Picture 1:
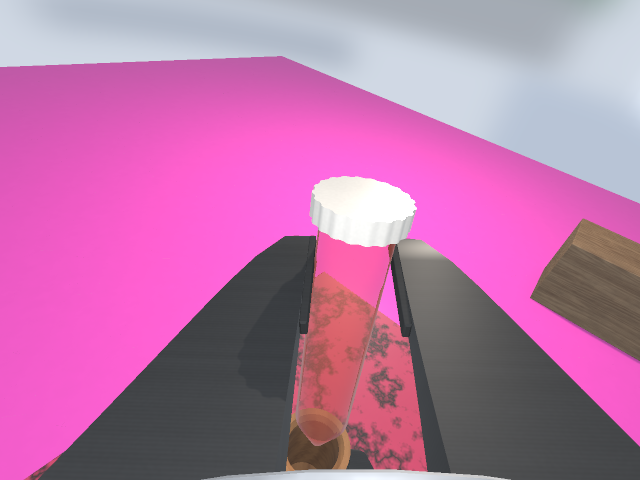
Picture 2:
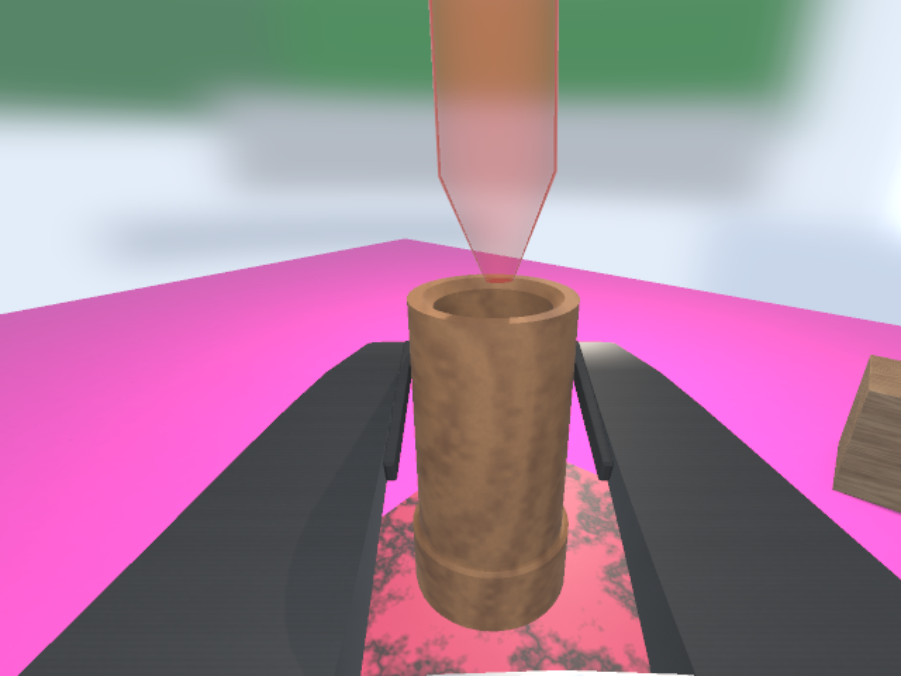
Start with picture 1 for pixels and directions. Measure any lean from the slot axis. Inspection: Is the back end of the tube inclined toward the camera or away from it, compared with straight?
The back end is inclined 5° away from the camera.

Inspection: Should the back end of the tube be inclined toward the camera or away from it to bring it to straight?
The back end should be inclined 5° toward the camera.

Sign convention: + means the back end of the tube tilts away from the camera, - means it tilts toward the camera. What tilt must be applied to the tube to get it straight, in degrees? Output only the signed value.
-5

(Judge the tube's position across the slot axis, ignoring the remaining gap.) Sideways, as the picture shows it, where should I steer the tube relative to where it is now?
Further left

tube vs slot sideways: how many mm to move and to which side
0.9 mm, left

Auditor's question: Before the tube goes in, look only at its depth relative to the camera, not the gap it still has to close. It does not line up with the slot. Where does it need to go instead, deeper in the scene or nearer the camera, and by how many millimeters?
Nearer the camera, 1.7 mm

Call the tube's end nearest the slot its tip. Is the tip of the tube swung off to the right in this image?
Yes.

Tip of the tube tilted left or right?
Right
